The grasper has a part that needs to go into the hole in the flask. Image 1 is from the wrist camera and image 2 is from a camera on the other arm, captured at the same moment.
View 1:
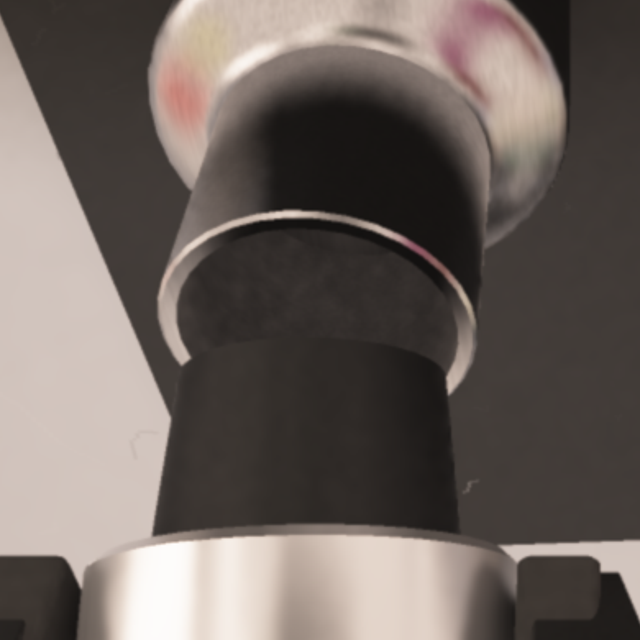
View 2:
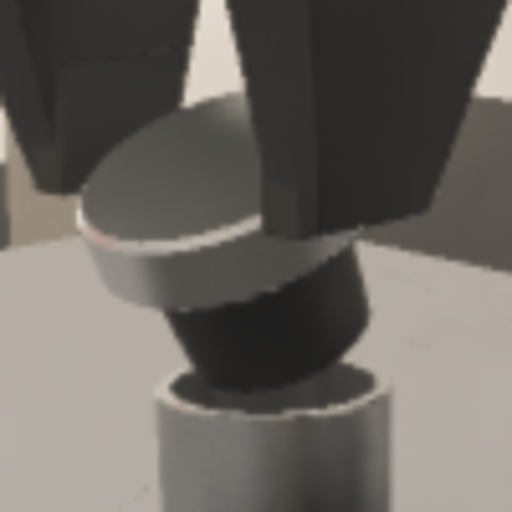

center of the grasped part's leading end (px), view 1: [315, 379]
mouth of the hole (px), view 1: [318, 333]
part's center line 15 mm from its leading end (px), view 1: [309, 541]
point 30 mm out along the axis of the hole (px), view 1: [264, 602]
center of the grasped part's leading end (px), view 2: [280, 333]
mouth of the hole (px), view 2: [273, 383]
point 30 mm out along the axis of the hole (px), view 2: [267, 156]
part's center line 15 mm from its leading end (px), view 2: [244, 239]
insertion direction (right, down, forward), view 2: [0.00, 0.95, 0.31]
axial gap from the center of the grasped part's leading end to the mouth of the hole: 6.7 mm
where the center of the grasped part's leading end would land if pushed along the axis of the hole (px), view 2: [281, 383]
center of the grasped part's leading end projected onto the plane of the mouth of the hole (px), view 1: [325, 328]

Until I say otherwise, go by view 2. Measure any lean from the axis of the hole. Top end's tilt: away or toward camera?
toward

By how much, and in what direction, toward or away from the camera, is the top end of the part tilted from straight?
19° toward the camera

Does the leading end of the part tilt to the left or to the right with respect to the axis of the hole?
right

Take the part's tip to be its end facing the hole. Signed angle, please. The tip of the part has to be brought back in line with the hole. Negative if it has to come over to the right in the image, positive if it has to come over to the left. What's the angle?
16°

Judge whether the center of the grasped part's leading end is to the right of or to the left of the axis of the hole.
right

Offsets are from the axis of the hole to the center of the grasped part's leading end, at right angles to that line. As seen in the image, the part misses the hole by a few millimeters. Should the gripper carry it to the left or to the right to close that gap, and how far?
To the left, 1.1 mm
